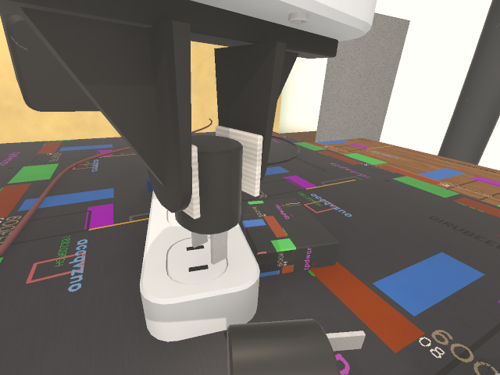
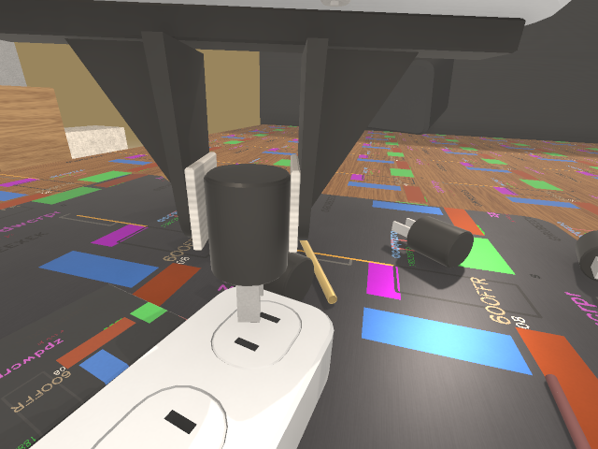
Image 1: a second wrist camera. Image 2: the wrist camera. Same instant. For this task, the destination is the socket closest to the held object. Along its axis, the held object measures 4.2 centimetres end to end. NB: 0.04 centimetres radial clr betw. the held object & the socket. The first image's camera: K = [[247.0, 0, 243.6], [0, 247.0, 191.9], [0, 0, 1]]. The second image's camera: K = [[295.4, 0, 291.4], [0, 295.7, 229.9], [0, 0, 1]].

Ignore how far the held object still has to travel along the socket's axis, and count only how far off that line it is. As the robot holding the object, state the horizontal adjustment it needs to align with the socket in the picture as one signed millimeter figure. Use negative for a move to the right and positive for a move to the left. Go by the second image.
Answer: -2 mm
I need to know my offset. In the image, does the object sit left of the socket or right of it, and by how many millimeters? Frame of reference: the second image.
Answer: Left of it, 2 mm
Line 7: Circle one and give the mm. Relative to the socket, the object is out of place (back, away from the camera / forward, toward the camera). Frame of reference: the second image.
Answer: Back, away from the camera, 5 mm
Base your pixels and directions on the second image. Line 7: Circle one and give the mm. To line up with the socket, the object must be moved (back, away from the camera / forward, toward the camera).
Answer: Forward, toward the camera, 5 mm
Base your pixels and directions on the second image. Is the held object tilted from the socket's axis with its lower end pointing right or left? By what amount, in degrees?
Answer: left, 0.2°
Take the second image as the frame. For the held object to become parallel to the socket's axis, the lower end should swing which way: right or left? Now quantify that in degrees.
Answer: right, 0.2°
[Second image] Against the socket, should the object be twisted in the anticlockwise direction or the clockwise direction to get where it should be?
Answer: clockwise
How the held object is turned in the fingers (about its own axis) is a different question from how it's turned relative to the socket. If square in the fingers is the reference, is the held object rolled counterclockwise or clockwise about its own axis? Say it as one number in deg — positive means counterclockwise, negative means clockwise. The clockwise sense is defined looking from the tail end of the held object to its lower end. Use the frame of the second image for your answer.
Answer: 0.0
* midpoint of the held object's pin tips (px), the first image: [209, 252]
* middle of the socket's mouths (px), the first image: [196, 257]
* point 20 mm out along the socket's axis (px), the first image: [194, 213]
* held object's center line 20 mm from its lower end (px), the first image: [207, 205]
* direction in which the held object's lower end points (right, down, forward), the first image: [-0.03, 0.91, 0.41]
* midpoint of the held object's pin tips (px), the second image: [251, 307]
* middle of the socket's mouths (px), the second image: [258, 330]
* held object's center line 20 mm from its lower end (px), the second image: [250, 250]
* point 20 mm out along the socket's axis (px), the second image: [257, 273]
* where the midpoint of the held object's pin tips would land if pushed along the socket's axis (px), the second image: [251, 318]
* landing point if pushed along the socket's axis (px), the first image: [209, 261]
